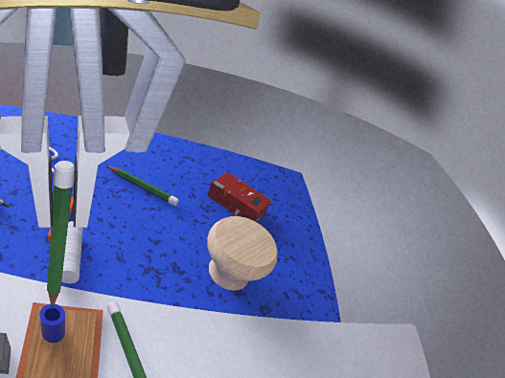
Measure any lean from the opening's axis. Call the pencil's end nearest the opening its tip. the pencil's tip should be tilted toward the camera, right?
no

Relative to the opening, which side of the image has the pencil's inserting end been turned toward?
Left
